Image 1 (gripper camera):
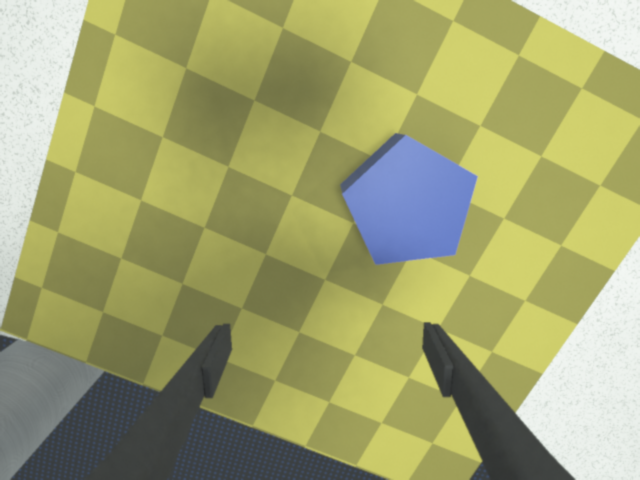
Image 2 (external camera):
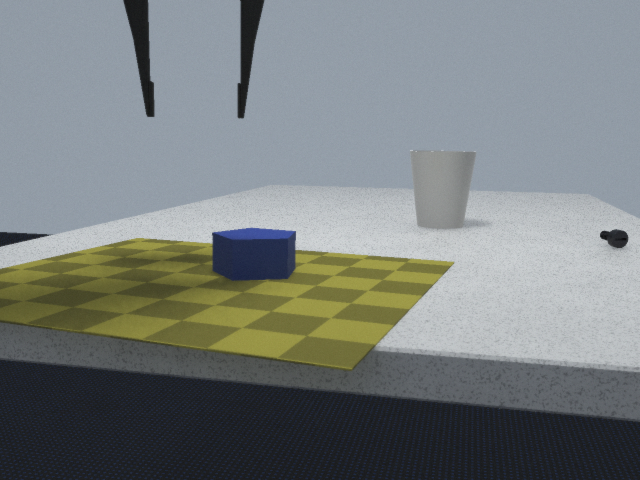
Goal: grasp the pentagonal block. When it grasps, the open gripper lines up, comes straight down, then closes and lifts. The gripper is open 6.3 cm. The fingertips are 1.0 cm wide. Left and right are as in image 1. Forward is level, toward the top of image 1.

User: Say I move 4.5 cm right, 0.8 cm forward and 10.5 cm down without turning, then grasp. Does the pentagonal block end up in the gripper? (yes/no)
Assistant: yes

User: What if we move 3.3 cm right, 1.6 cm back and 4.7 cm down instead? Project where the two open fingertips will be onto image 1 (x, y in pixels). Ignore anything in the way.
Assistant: (328, 316) and (469, 315)

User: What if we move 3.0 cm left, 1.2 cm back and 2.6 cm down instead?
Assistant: (171, 329) and (329, 328)

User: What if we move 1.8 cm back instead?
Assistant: (234, 383) and (418, 382)
